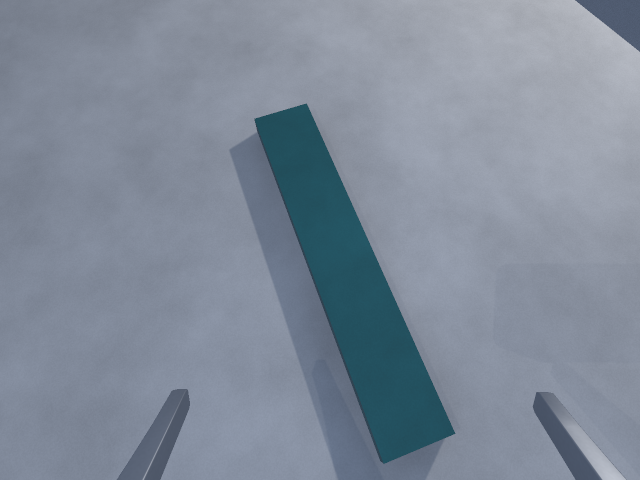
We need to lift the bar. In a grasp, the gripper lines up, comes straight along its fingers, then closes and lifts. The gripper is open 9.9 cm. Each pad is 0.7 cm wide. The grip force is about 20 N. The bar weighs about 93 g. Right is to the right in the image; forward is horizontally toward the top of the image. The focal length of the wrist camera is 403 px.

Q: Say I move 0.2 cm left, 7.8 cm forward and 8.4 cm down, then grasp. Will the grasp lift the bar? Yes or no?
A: No
